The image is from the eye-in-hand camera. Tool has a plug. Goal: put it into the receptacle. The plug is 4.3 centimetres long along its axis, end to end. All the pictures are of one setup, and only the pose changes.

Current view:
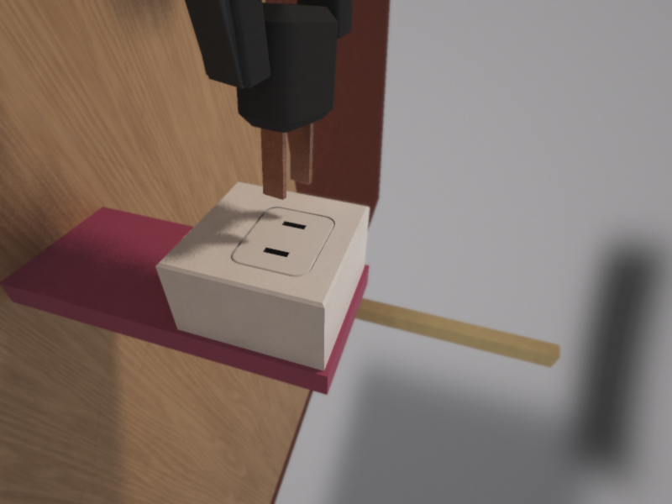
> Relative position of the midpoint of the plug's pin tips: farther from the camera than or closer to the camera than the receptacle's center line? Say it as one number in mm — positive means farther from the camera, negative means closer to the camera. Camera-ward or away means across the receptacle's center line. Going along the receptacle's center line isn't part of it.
7.3
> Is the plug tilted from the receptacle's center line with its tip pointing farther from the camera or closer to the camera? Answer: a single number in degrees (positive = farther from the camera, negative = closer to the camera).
-8
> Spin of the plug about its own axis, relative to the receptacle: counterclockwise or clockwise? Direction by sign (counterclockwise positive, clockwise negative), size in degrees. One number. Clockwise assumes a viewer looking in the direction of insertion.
-11
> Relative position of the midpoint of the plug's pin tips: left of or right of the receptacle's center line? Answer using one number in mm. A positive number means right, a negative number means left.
1.6
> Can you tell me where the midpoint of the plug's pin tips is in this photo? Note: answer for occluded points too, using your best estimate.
(288, 189)
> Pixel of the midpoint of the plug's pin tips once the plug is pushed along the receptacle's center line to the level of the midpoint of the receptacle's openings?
(290, 222)
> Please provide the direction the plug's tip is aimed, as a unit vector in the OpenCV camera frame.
[-0.06, 0.85, 0.53]

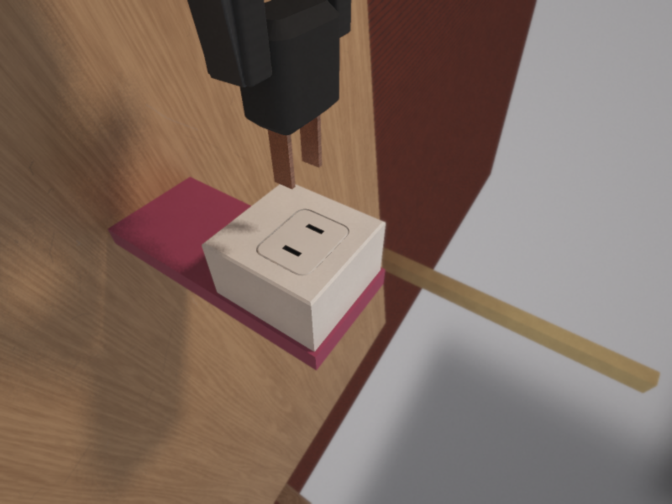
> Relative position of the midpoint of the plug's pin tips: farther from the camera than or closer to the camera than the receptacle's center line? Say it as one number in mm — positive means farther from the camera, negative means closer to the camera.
-0.1
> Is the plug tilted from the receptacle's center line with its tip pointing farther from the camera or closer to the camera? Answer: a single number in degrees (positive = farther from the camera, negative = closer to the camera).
0
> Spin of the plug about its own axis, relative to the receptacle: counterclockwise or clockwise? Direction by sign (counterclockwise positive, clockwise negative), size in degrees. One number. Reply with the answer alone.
0
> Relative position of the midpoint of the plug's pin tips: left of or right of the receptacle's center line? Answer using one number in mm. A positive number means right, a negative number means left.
0.1
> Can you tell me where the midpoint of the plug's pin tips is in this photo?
(298, 174)
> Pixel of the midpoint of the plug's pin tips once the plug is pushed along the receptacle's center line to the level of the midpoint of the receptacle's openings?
(304, 239)
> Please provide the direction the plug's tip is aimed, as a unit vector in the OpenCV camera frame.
[0.00, 0.70, 0.71]

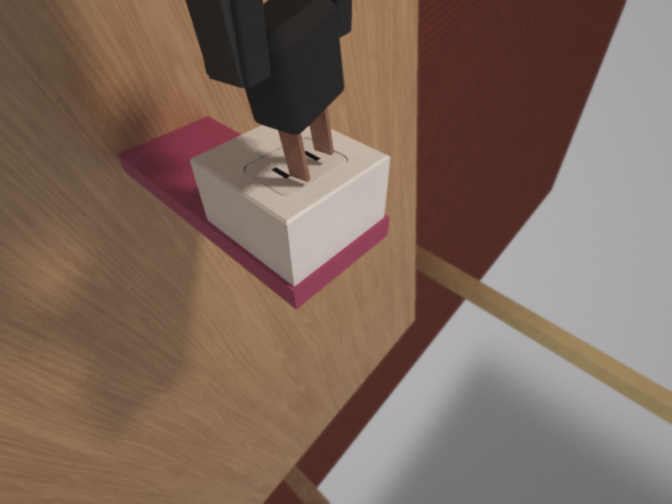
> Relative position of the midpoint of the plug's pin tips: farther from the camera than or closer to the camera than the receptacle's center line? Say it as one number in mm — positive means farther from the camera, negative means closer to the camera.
-4.9
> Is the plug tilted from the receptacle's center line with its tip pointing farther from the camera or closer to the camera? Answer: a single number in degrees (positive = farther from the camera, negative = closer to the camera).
6
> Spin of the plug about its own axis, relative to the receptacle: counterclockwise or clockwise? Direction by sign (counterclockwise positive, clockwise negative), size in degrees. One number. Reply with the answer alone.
11
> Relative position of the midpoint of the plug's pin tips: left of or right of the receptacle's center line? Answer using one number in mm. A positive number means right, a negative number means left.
4.9
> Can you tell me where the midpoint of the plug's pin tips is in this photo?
(312, 165)
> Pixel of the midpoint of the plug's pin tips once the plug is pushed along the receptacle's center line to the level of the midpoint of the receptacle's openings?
(313, 172)
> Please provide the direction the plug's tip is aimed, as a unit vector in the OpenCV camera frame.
[0.11, 0.61, 0.79]

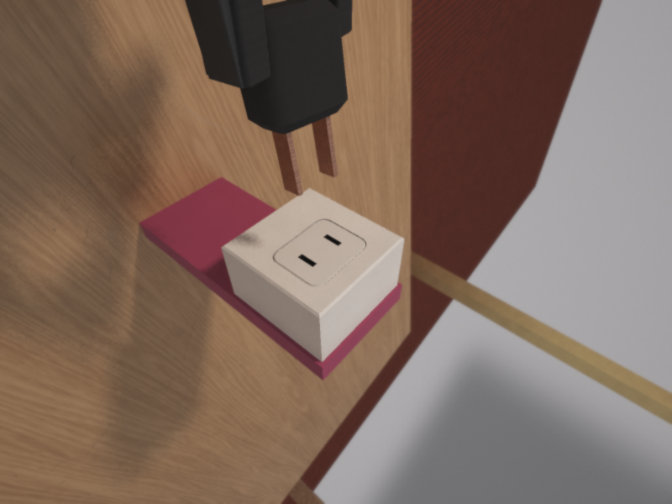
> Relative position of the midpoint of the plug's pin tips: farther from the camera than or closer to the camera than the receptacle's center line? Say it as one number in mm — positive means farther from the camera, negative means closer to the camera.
-3.7
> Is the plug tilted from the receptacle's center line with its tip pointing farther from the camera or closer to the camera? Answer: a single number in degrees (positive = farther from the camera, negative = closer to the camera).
-10
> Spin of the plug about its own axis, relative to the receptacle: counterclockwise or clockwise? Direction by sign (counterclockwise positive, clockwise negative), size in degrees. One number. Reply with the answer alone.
-6
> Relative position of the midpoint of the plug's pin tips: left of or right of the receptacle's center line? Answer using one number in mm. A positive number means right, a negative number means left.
-1.5
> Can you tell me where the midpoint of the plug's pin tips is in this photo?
(311, 183)
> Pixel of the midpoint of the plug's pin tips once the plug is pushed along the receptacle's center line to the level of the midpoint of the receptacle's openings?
(316, 258)
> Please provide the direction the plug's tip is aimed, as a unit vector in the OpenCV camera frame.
[0.12, 0.80, 0.59]

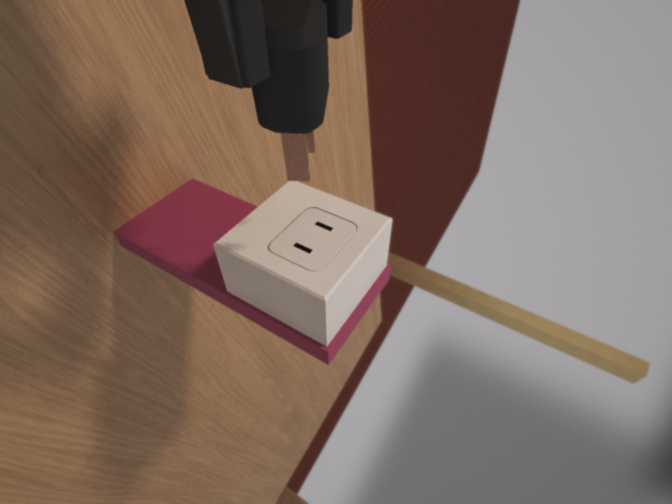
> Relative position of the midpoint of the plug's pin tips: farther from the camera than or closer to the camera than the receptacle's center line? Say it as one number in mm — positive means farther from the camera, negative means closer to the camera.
1.8
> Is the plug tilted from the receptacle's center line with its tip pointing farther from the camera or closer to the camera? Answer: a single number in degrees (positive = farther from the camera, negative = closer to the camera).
7
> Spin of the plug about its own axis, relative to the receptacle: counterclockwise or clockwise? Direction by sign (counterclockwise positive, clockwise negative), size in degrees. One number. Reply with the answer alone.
28
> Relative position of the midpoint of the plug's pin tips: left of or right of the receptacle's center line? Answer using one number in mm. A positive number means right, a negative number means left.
-2.2
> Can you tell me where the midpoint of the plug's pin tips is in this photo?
(301, 165)
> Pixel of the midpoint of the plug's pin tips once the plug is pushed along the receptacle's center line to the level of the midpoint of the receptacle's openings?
(306, 233)
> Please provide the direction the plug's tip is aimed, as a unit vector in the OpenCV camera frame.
[0.01, 0.61, 0.79]

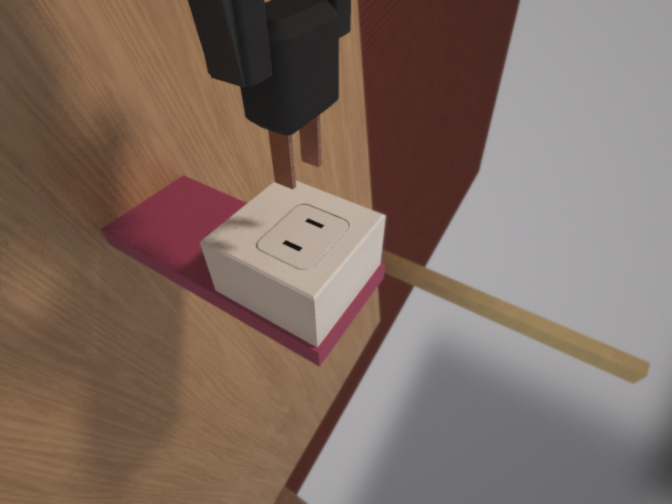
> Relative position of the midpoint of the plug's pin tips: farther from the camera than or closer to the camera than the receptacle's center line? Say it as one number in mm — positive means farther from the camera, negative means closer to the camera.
0.0
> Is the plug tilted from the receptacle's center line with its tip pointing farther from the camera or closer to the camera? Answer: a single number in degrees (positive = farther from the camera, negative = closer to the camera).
0
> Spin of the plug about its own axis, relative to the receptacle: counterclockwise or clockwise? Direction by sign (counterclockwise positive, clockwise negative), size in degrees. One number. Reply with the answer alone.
0
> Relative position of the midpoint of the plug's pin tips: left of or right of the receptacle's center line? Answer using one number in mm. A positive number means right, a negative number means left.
0.0
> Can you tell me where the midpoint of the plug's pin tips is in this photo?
(298, 174)
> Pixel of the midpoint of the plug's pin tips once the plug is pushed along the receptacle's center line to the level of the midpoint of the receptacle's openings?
(303, 234)
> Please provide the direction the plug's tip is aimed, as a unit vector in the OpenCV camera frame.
[0.00, 0.70, 0.71]

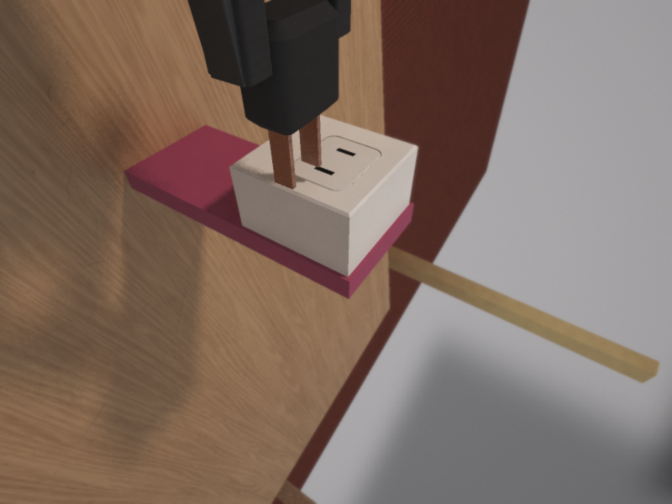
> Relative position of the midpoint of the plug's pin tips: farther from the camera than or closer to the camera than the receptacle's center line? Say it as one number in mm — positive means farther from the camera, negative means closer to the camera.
-14.1
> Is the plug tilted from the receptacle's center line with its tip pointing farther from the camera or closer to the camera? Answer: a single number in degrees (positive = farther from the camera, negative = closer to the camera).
0
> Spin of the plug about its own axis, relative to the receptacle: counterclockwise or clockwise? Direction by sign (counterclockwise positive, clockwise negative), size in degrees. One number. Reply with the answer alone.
1
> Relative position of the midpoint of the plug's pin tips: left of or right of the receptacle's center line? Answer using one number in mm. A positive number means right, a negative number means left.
-11.2
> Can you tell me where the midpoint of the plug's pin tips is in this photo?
(298, 174)
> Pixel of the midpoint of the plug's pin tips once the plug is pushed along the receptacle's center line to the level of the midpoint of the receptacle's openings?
(300, 188)
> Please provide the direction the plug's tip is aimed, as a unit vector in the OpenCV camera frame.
[0.00, 0.70, 0.71]

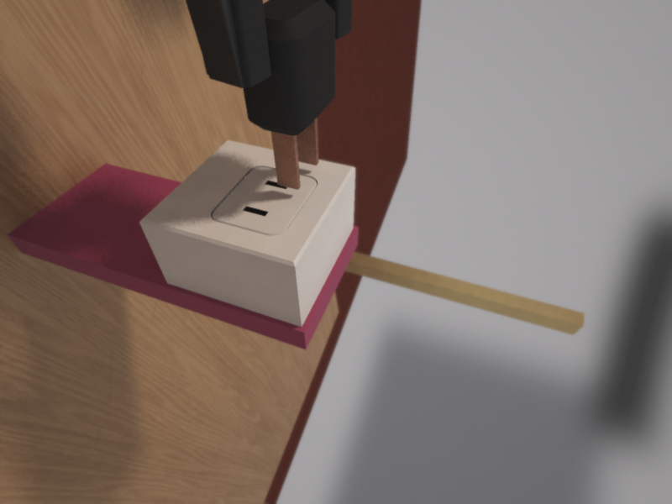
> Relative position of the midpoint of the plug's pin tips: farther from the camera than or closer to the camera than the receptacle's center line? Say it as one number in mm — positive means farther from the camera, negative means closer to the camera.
6.2
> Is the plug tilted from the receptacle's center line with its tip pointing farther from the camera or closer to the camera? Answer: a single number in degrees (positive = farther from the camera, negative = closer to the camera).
0
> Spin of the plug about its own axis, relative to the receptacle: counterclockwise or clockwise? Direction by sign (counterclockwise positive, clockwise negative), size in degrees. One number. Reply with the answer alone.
-1
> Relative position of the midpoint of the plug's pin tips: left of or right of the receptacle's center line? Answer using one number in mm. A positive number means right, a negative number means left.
9.8
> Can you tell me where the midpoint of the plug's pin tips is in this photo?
(298, 174)
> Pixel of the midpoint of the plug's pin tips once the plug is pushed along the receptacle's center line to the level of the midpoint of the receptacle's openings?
(299, 181)
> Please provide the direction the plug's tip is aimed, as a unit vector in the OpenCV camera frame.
[0.00, 0.70, 0.71]
